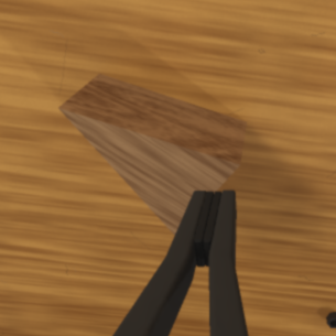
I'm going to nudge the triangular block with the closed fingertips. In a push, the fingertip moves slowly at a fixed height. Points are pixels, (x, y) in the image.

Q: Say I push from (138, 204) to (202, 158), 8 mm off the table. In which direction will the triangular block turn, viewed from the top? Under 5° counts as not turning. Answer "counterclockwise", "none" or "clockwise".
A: counterclockwise
